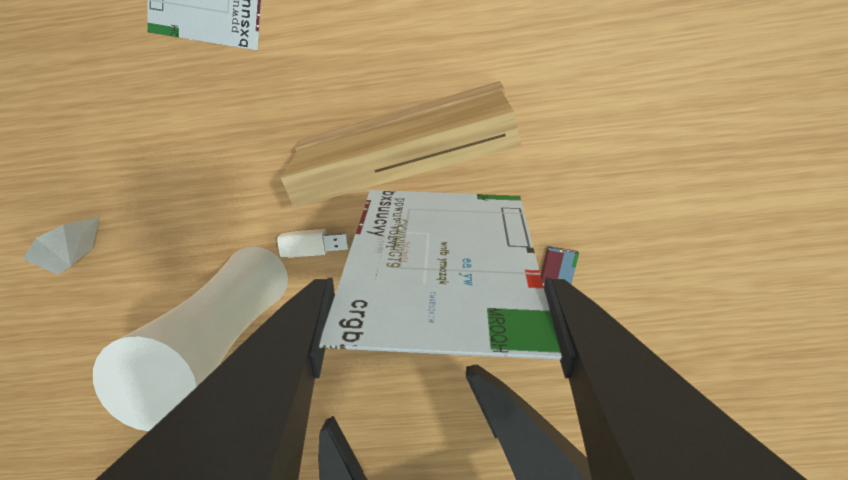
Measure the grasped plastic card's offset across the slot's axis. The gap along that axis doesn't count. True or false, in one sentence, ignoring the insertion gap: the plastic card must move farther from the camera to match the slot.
False, it must not move farther from the camera.

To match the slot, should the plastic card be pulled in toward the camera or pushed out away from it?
Pulled in

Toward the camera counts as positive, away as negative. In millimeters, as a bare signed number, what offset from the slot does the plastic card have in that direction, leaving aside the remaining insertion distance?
-6

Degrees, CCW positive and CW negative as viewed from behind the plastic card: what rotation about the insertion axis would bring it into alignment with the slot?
17°

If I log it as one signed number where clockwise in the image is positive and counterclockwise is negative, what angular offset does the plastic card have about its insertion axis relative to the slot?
17°

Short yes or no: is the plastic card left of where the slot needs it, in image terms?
No

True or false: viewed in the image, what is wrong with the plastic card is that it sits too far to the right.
True

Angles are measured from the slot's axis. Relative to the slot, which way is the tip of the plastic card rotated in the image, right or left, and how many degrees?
Right, 3 degrees

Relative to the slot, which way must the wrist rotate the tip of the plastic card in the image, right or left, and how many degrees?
Left, 3 degrees
